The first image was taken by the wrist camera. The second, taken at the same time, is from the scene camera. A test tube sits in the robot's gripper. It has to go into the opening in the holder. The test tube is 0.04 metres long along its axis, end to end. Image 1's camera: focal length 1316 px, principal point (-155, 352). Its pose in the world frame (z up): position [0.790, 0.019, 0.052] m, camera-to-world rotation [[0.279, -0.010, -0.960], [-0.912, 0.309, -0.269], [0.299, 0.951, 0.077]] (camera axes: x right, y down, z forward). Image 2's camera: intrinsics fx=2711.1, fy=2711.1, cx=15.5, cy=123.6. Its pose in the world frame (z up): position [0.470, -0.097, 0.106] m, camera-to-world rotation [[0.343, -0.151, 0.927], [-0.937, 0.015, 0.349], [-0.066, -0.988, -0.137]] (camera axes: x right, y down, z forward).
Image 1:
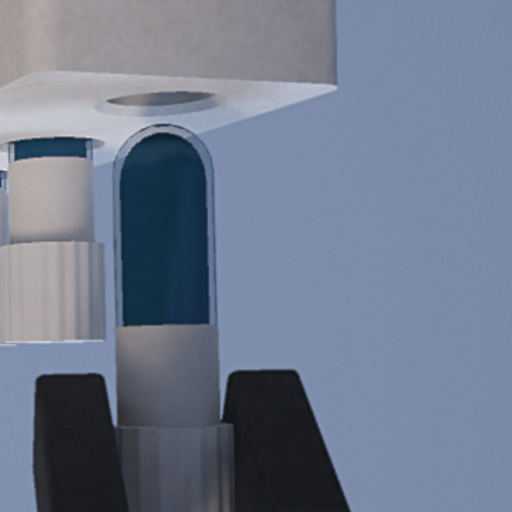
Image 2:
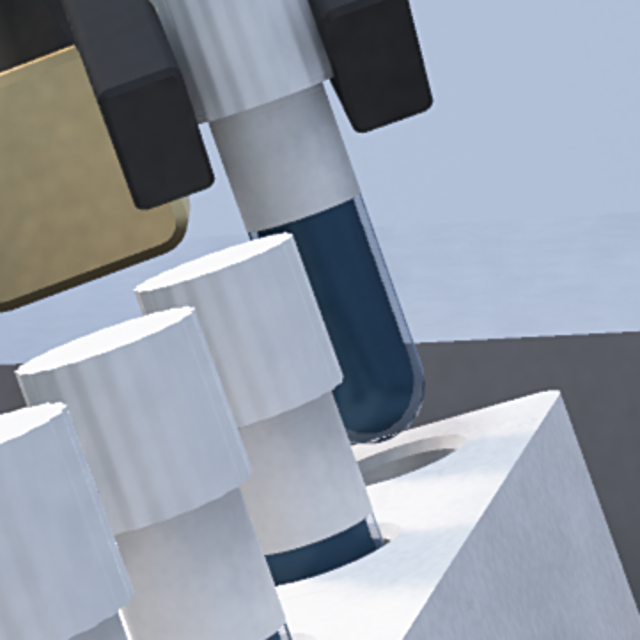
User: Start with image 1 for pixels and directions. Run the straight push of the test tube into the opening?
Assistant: Yes. It's lined up and straight, so guide it straight in.
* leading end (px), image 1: (161, 125)
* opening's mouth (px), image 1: (160, 104)
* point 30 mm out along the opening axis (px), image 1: (165, 416)
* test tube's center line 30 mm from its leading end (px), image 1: (168, 437)
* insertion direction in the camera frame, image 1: [-0.02, -1.00, 0.01]
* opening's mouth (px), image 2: (392, 463)
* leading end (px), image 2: (384, 439)
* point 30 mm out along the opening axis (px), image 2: (265, 110)
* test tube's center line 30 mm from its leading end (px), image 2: (259, 86)
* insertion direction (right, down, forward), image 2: [0.34, 0.94, 0.03]
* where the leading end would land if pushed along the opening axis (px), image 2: (392, 462)
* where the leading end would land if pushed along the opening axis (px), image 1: (160, 104)
